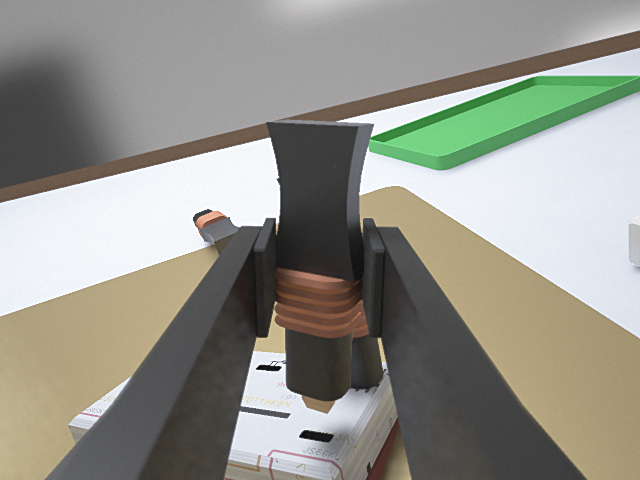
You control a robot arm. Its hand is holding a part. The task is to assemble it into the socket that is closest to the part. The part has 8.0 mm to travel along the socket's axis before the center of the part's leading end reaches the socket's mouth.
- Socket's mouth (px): [316, 436]
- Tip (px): [318, 408]
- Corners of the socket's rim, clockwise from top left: [303, 429], [335, 434], [329, 443], [297, 437]
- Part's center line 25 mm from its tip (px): [318, 321]
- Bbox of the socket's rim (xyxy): [297, 429, 335, 443]
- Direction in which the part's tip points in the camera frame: [-0.01, 0.95, 0.30]
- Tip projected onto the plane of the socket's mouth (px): [323, 434]

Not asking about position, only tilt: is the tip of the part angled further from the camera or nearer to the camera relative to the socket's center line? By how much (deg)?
3° further

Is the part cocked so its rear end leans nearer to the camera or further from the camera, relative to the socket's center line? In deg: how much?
3° nearer

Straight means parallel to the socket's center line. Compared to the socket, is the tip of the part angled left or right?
Left.

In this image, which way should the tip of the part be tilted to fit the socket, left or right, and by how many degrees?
Right, 11 degrees

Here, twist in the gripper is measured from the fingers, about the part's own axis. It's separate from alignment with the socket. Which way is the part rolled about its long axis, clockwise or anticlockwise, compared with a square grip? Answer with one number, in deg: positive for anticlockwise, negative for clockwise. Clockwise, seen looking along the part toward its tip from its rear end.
-26

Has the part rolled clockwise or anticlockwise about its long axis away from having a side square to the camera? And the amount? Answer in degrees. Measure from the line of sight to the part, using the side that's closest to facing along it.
26° clockwise
